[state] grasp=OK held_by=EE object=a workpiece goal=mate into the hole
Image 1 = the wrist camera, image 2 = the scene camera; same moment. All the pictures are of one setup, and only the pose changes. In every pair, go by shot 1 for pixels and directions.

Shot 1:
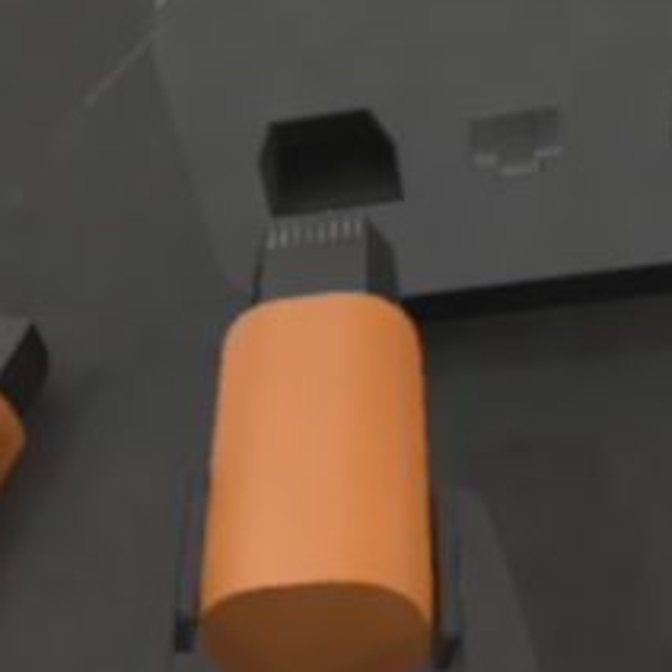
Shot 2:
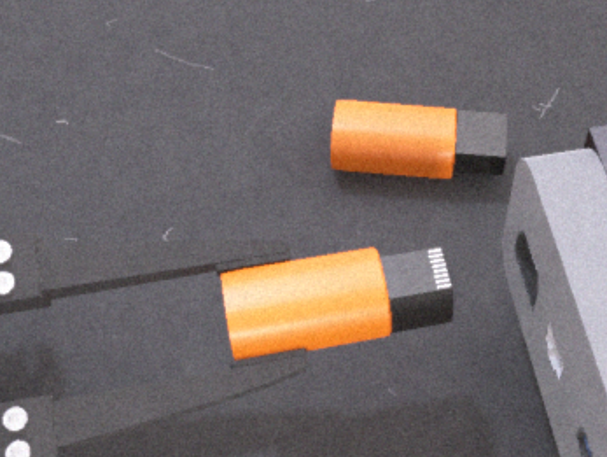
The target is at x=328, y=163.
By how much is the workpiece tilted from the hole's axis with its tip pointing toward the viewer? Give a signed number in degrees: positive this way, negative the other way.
0
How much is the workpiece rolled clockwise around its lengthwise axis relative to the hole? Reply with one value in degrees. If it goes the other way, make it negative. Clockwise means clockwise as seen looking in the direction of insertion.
0
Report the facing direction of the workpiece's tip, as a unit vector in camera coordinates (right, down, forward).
[0.02, -0.78, 0.62]
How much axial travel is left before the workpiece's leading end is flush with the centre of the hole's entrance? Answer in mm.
22.7 mm

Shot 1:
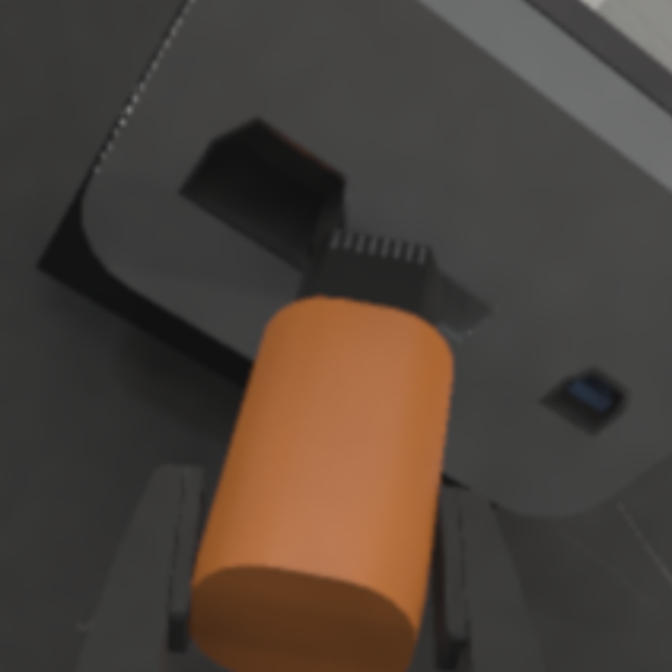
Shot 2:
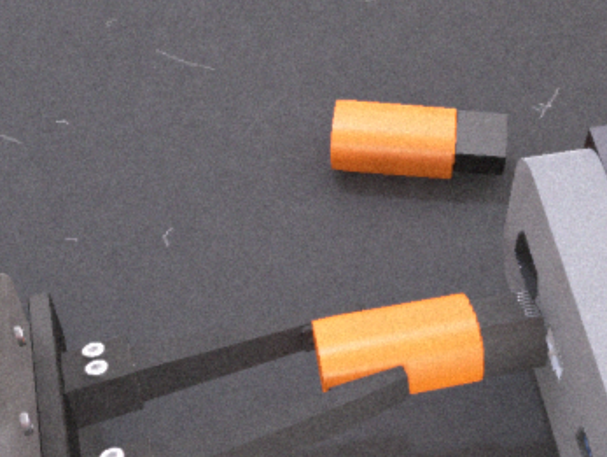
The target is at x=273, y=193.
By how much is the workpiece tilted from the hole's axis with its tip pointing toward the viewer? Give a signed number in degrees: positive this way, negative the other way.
0
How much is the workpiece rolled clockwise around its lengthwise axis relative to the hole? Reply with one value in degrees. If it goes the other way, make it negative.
-27
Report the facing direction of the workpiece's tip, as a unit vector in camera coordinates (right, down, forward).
[0.15, -0.74, 0.65]
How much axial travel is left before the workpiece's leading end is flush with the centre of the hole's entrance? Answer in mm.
2.1 mm

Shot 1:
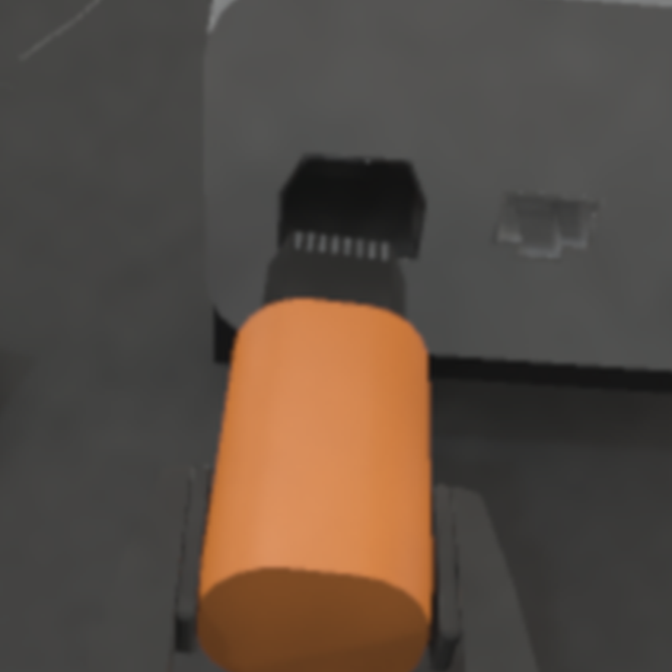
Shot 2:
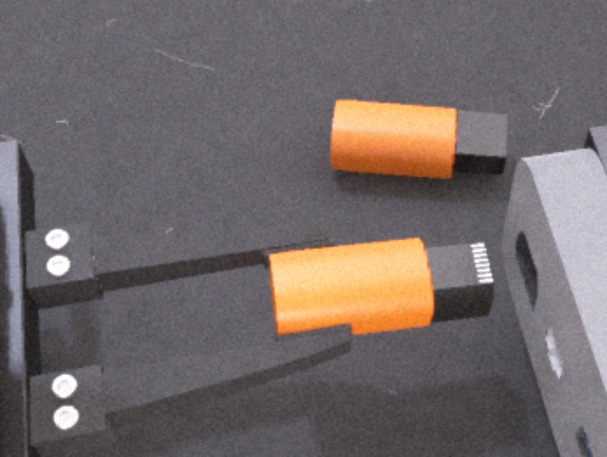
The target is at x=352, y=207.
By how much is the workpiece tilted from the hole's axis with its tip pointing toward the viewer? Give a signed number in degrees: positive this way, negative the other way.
-4
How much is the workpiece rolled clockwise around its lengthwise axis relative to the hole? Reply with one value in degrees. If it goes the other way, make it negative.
2
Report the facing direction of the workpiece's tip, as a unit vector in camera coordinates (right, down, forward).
[0.04, -0.74, 0.67]
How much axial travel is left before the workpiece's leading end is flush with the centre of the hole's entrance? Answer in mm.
10.8 mm

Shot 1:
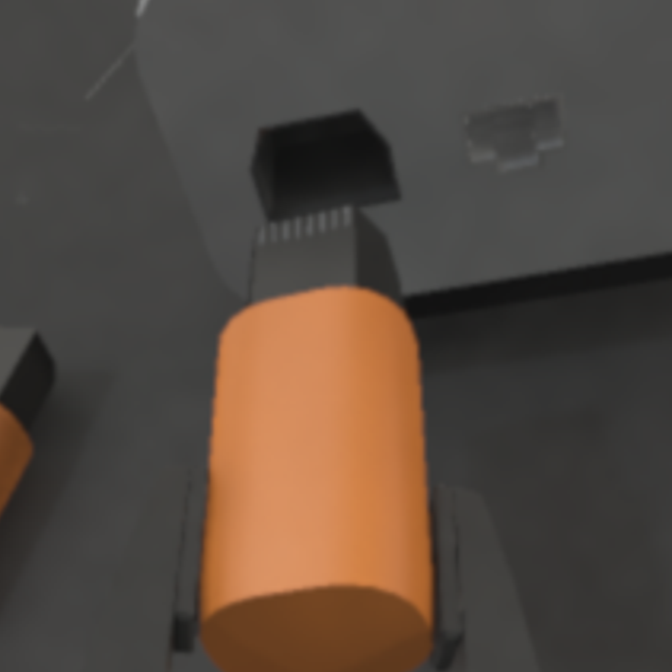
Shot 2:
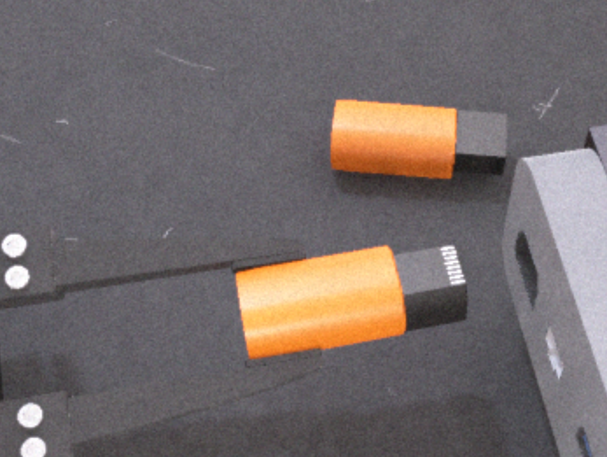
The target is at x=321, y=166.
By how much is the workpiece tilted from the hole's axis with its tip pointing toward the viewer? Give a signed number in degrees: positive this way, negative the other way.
0
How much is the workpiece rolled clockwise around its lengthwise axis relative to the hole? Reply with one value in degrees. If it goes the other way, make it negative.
-3
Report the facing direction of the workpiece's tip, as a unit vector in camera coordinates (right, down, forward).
[0.00, -0.80, 0.60]
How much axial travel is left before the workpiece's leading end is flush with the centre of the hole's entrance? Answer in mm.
19.0 mm

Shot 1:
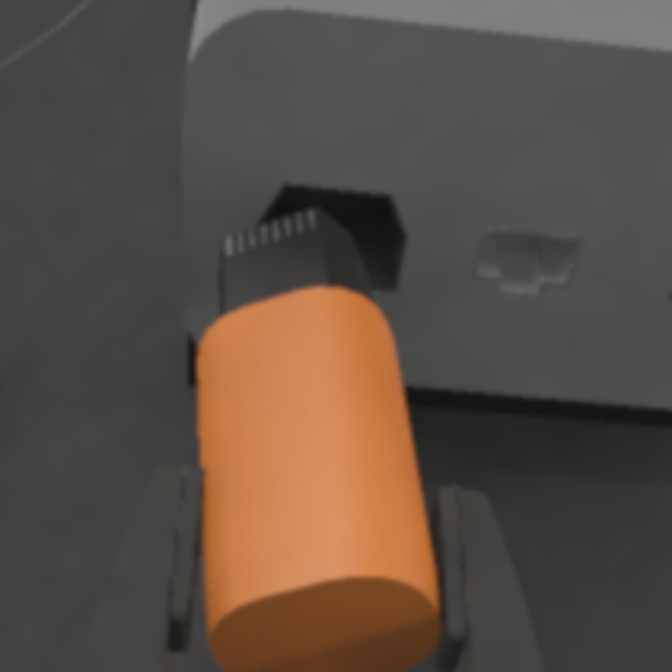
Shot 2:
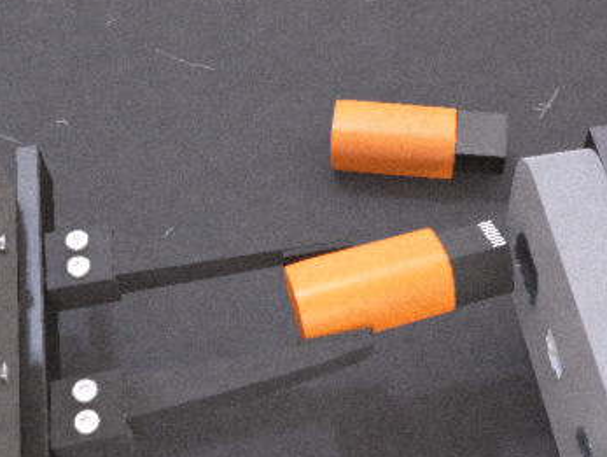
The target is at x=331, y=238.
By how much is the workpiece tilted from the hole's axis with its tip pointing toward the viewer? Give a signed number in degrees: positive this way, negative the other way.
0
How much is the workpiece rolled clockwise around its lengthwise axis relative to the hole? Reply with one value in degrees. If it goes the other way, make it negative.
-24
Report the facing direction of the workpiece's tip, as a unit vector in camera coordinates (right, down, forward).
[-0.09, -0.79, 0.61]
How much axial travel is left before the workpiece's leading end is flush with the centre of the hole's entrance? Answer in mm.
5.8 mm

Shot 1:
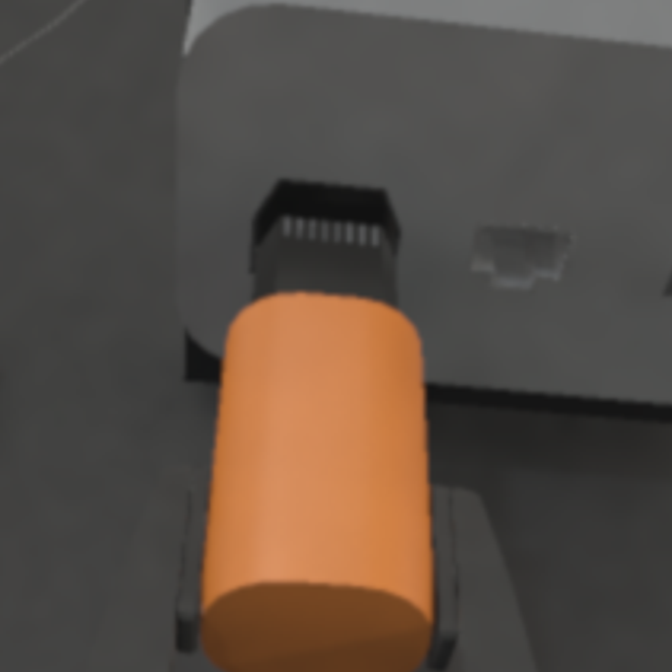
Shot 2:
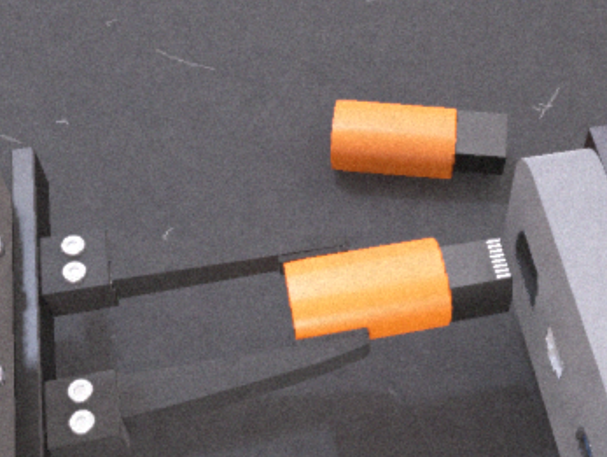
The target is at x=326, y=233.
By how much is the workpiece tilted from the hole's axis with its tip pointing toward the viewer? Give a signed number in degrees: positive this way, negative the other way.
0
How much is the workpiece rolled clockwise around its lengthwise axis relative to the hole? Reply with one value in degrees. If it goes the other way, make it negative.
0
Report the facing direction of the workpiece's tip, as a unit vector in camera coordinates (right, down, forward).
[0.02, -0.78, 0.62]
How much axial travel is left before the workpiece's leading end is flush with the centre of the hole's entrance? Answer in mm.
6.7 mm
